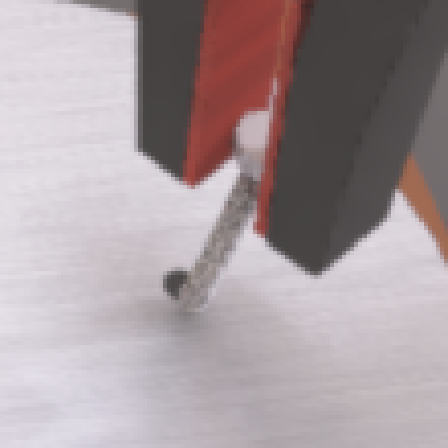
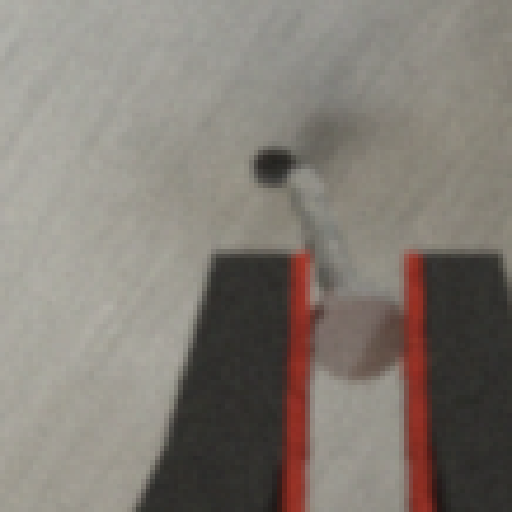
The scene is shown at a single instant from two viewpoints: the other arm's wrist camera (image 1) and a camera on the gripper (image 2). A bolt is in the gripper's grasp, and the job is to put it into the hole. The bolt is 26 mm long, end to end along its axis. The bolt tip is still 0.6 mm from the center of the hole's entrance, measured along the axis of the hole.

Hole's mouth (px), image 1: [181, 284]
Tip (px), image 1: [192, 301]
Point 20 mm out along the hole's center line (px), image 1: [206, 159]
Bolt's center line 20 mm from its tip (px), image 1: [253, 182]
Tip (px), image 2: [302, 182]
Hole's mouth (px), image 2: [273, 167]
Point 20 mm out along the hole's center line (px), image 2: [279, 306]
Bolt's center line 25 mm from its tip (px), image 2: [356, 329]
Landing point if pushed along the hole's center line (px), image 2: [301, 179]
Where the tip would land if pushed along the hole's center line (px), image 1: [191, 304]

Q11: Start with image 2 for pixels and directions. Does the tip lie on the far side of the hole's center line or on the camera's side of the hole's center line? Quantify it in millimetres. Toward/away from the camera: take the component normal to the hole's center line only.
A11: Far side, 1.2 mm

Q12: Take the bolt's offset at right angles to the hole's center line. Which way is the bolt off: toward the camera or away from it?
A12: Away from the camera, 1.2 mm.

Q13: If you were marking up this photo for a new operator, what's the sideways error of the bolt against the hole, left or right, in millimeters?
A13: Right, 2.3 mm

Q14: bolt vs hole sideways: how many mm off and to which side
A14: 2.3 mm, right

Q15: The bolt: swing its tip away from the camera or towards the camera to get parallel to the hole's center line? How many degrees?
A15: Towards, 6 deg
